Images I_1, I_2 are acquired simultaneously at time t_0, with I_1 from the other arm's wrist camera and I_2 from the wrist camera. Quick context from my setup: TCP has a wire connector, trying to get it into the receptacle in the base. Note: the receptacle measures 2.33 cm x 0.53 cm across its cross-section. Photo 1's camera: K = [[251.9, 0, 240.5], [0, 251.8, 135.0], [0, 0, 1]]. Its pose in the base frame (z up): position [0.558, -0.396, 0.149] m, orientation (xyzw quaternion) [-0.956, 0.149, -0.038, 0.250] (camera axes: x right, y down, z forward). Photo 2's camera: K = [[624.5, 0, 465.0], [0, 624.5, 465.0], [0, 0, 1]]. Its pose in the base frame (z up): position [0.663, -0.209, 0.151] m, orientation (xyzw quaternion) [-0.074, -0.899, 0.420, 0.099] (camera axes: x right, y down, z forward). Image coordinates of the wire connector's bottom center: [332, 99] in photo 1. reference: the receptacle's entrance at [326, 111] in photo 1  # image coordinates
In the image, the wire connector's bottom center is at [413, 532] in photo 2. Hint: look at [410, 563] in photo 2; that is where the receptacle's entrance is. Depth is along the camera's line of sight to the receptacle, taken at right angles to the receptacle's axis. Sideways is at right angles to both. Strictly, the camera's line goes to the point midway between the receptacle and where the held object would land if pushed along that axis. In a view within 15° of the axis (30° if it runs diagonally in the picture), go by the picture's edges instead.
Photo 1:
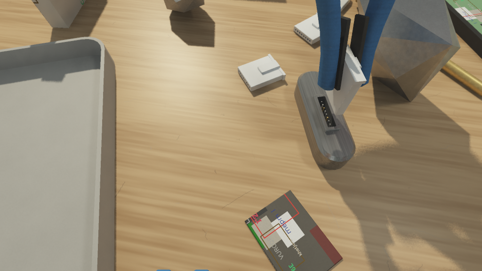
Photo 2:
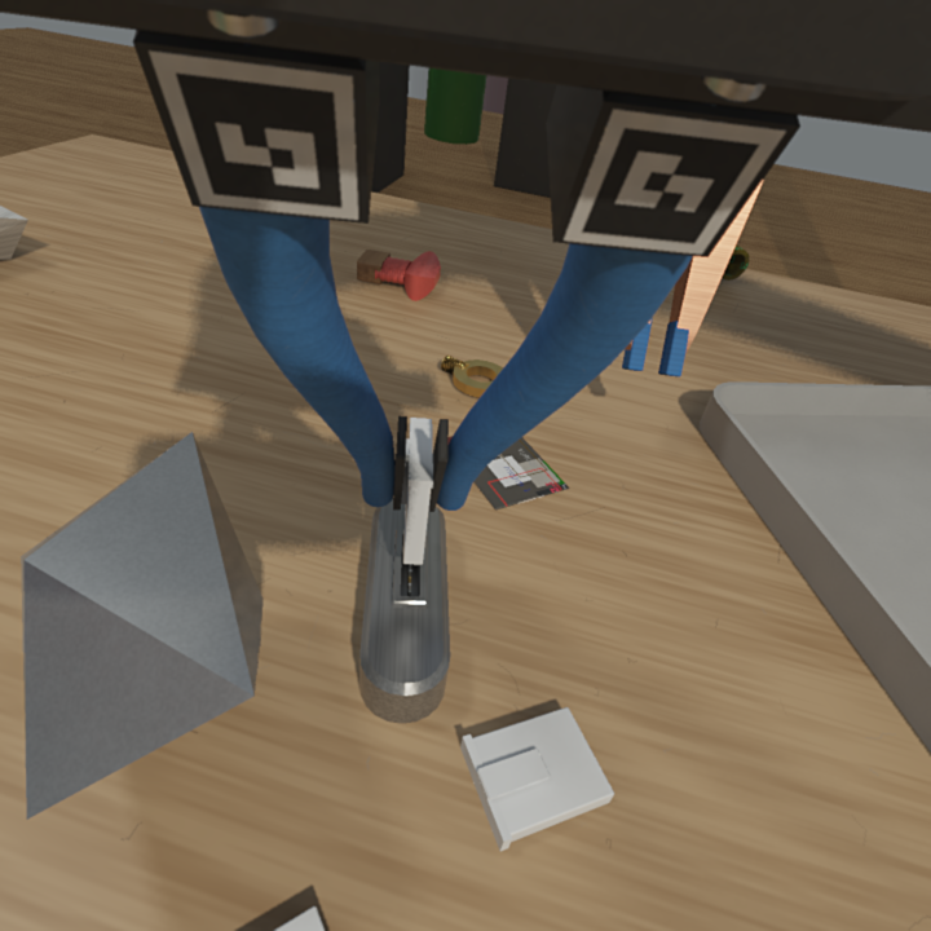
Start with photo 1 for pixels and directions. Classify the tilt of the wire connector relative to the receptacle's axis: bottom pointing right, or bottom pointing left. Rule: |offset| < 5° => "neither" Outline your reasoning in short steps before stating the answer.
Bottom at [332, 99]
20 mm back along its center line: [344, 75]
If it were straight, that would be at [344, 75]
The difference has a component of 0.0 px left
At about 2.0 px/mm, that's 0.0 / 2.0 = 0.0 mm
Its tail end leans asin(0.0 / 20) = 0° that way
Answer: neither
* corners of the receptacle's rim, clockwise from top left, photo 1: [317, 97], [325, 96], [336, 126], [328, 127]
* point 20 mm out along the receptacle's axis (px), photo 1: [336, 90]
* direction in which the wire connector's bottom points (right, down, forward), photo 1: [0.00, 0.49, 0.87]
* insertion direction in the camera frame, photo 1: [0.00, 0.49, 0.87]
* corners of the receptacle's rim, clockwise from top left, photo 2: [402, 533], [420, 534], [419, 596], [400, 596]
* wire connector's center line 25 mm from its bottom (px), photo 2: [420, 460]
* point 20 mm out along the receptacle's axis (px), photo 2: [415, 512]
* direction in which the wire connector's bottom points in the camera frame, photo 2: [-0.12, 0.77, 0.63]
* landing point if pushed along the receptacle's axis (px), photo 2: [410, 563]
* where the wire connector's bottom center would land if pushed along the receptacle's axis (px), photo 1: [326, 111]
